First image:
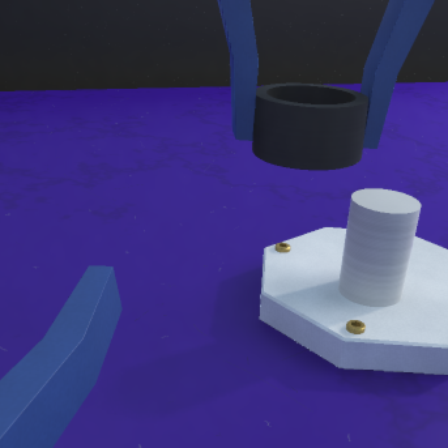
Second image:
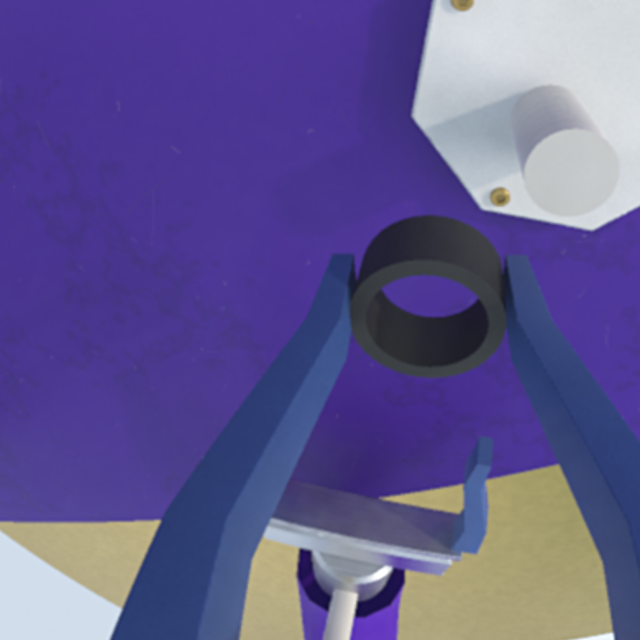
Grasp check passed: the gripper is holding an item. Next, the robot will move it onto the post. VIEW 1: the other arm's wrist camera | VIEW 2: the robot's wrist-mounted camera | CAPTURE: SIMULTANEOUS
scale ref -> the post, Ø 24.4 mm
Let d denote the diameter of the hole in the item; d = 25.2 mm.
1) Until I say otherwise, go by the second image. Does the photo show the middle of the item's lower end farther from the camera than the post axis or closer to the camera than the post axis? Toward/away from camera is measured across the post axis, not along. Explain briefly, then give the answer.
The second image: leading end at (431, 275), post at (572, 174)
The first image: leading end at (307, 153), post at (386, 200)
Let g be the gap along the axis, d the offset away from the second image's camera, and s the offset to the right in the second image
s ≈ -36.8 mm
In the second image it looks 8.2 mm out along the axis: 0.48 g + 0.84 d + 0.25 s = 8.2
In the first image it looks 10.0 mm out along the axis: 0.95 g - 0.27 d + 0.18 s = 10.0
Solving: g = 20.1 mm, d = 9.2 mm
Answer: farther
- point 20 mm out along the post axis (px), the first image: (396, 143)
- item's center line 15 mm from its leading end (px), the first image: (310, 100)
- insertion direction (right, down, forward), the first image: [-0.09, 0.86, 0.51]
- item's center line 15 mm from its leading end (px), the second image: (427, 319)
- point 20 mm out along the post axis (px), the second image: (590, 216)
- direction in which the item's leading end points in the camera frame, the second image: [0.06, -0.63, 0.77]
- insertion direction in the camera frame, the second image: [0.02, -0.63, 0.78]
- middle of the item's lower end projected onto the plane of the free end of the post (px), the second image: (433, 228)
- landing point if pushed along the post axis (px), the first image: (300, 217)
